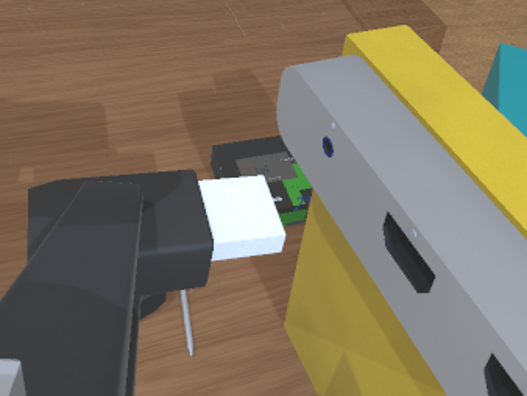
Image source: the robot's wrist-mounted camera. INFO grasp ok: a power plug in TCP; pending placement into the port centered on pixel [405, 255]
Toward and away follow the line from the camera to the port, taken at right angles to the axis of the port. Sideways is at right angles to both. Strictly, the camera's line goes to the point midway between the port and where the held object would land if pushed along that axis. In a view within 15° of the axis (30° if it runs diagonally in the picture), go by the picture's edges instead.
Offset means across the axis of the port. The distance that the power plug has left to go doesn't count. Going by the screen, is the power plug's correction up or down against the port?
The correction is down on the screen.
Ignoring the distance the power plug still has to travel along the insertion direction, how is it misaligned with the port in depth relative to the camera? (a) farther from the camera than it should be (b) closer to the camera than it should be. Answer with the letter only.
a
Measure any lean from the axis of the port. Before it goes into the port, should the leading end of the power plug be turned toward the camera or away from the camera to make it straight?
away
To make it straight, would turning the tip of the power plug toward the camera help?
No
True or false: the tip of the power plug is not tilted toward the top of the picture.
True
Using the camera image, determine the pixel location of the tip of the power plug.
(271, 217)
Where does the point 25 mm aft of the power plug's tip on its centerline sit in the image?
(166, 229)
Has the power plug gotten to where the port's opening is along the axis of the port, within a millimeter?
no
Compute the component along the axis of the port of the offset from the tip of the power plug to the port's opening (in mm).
25.9
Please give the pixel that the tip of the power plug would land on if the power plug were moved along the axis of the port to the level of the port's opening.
(362, 191)
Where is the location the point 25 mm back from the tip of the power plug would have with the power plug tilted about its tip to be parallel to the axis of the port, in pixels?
(170, 246)
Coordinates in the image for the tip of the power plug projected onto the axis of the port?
(308, 289)
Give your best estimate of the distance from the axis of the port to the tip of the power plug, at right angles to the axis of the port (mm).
20.0
